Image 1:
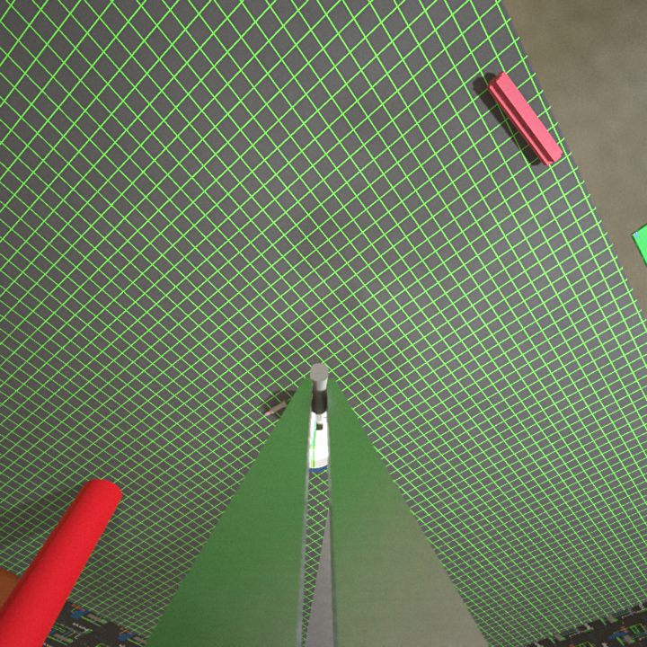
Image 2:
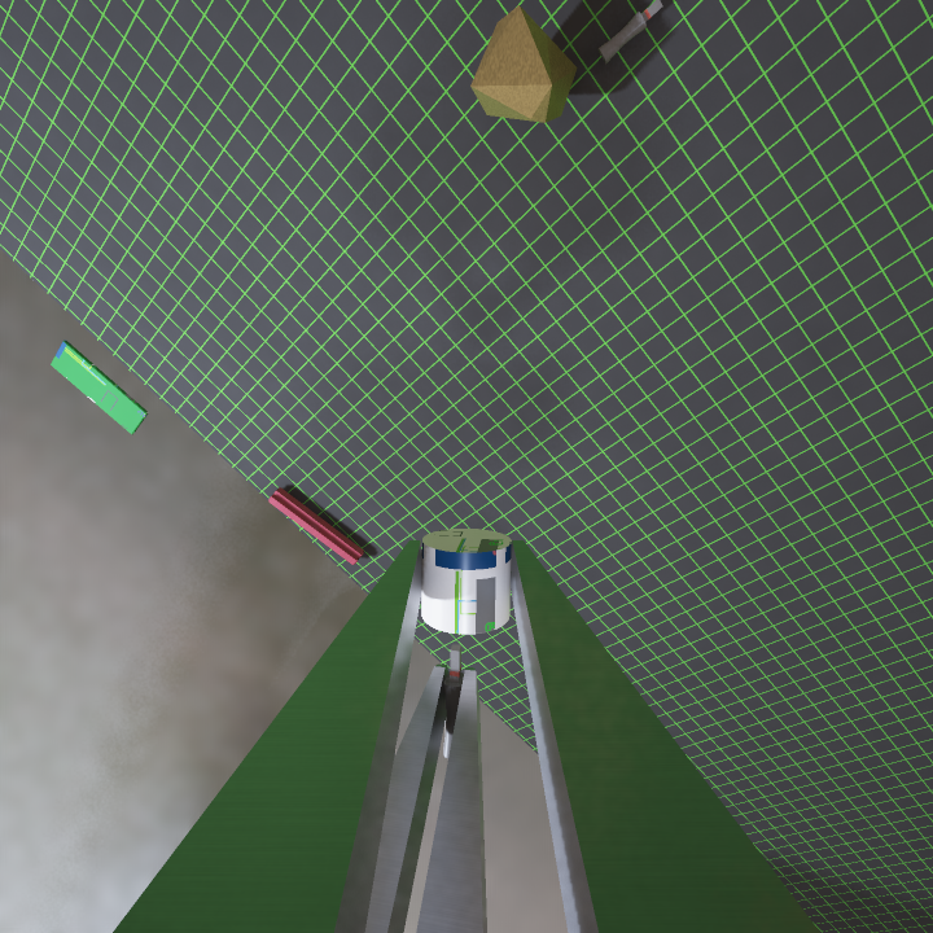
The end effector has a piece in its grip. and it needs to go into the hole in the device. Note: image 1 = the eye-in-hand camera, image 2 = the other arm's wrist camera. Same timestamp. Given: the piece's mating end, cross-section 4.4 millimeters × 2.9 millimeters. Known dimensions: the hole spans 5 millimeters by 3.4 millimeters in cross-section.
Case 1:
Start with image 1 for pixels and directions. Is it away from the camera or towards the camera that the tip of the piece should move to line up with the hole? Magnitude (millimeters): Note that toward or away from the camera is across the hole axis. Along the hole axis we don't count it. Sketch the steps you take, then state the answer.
Image 1: leading end at (319, 417), hole at (319, 425)
Image 2: leading end at (455, 647), hole at (456, 616)
Let g be the gap along the axis, d the offset away from image 1's camera, and s the offset to the right in image 1
s ≈ -0.2 mm
In image 1 it looks 3.3 mm out along the axis: 0.48 g + 0.88 d = 3.3
In image 2 it looks 9.1 mm out along the axis: 0.92 g - 0.39 d - 0.08 s = 9.1
Solving: g = 9.3 mm, d = -1.3 mm
Final answer: Away, 1.3 mm

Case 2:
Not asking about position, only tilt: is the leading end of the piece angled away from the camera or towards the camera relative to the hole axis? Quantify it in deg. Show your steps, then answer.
If it were straight, the piece would be seen about 30° from end-on
It's seen about 30° from end-on
Its tail end leans 30 - 30 = 0°
Final answer: 0°
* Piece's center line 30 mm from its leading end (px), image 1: (319, 378)
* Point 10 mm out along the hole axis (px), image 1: (319, 414)
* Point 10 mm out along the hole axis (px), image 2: (456, 647)
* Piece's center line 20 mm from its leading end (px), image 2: (454, 708)
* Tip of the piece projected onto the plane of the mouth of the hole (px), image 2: (456, 618)
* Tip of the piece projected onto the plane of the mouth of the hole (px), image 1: (319, 428)
